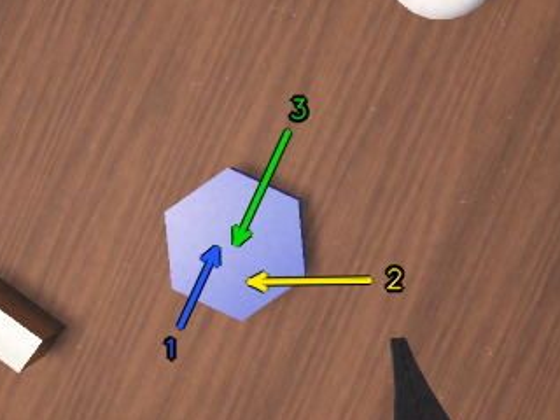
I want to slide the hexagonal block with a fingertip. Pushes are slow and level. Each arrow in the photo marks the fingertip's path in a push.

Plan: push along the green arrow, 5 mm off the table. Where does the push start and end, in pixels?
From [287, 132] to [236, 243]

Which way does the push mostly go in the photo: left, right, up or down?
down

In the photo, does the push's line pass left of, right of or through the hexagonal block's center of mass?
Through it

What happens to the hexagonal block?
It slides along with almost no turn.
